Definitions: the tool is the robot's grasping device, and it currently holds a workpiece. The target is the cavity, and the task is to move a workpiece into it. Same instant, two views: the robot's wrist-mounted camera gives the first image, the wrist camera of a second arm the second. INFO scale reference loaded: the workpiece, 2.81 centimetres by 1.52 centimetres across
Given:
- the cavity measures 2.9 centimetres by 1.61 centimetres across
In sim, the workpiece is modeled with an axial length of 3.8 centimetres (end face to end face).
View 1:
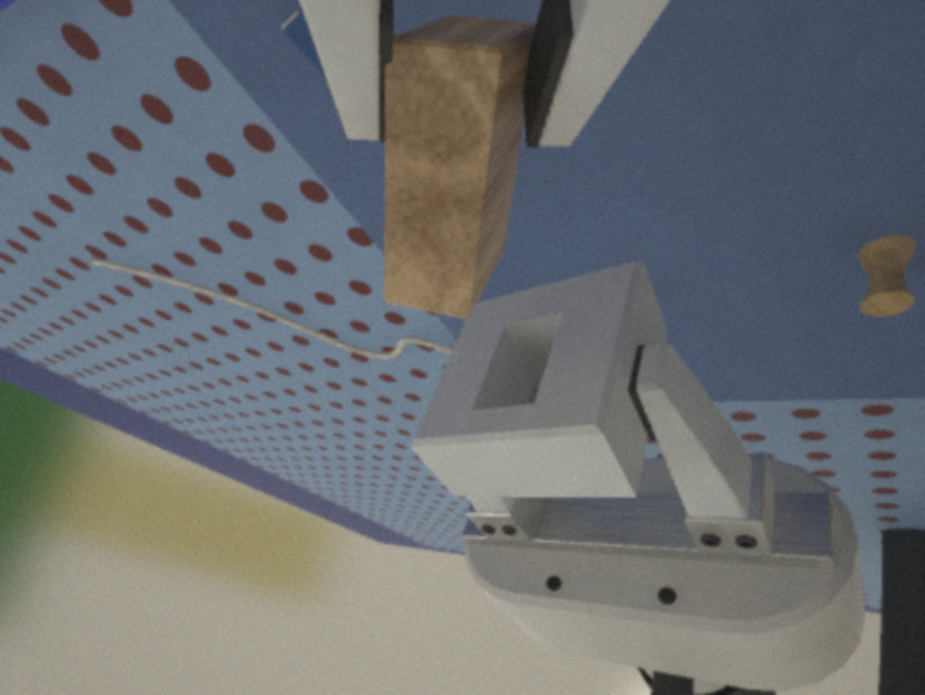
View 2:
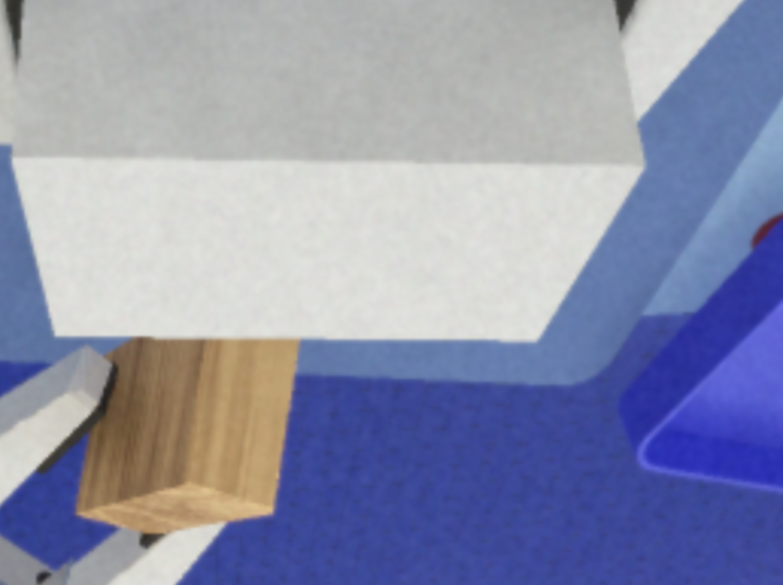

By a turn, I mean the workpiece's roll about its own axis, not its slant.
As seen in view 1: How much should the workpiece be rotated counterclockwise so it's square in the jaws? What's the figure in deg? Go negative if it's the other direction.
20
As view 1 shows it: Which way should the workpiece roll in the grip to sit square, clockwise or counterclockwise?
Counterclockwise
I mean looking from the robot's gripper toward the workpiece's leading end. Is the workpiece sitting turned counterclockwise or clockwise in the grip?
Clockwise
